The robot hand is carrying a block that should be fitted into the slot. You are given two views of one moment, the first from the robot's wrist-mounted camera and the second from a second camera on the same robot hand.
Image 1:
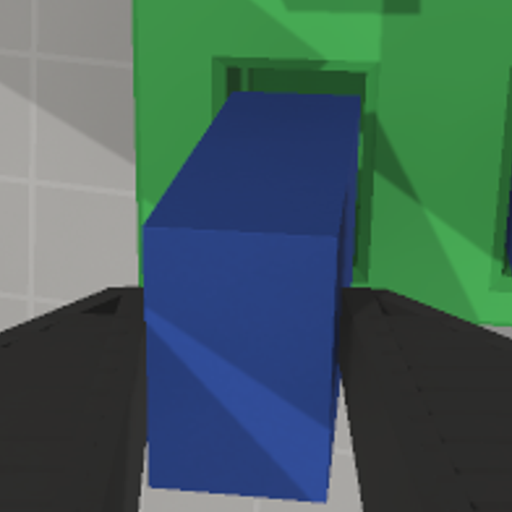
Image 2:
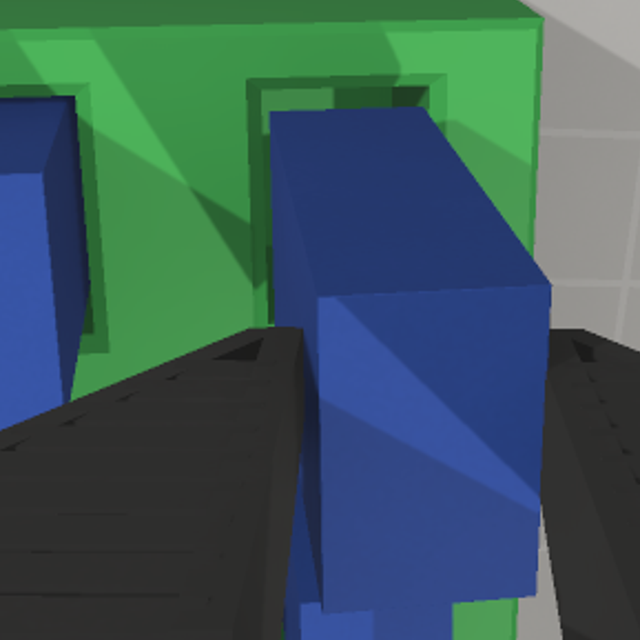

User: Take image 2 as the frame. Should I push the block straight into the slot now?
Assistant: Yes. It's lined up and straight, so push it straight in.
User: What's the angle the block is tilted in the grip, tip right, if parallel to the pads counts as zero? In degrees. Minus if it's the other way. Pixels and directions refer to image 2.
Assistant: -9
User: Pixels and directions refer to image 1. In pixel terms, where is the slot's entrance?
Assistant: (291, 172)
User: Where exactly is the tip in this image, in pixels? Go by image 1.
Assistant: (293, 188)
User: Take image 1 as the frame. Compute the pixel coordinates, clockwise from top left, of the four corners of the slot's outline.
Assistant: (224, 69), (366, 74), (356, 271), (223, 263)
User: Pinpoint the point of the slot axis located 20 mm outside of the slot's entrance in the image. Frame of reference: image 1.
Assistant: (278, 213)
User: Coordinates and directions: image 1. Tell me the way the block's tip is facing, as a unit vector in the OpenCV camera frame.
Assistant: [0.15, -0.34, 0.93]
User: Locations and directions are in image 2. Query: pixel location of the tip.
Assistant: (347, 222)
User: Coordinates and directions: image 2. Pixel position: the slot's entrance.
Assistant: (348, 212)
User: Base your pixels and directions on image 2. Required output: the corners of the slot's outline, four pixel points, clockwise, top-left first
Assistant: (261, 93), (432, 88), (428, 321), (269, 330)
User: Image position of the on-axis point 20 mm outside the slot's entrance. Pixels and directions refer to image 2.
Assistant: (368, 264)
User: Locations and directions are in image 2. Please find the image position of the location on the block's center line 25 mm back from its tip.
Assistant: (374, 294)
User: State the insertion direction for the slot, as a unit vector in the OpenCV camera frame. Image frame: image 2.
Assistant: [-0.15, -0.34, 0.93]
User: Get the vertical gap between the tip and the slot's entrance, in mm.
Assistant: 6.1 mm
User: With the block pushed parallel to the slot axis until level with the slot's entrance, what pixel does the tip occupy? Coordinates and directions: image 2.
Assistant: (341, 208)
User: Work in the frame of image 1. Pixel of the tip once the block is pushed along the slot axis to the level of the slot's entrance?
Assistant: (297, 176)
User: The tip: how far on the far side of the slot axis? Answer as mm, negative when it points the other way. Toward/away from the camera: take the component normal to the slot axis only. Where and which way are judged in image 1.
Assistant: 0.3
